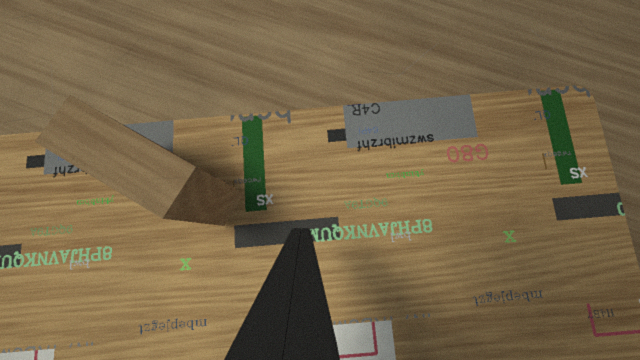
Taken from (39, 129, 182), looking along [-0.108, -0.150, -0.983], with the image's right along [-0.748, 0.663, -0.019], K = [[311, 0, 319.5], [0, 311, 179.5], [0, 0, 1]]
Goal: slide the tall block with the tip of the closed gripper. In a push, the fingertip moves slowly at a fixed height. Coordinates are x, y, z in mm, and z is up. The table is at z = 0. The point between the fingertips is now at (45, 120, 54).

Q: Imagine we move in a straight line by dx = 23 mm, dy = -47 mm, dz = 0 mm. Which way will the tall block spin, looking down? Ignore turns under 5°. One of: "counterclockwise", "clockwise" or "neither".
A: neither

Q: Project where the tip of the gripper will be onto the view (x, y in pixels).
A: (189, 184)

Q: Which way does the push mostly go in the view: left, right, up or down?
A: left

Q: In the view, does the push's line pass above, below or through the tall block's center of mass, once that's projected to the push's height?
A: Through it
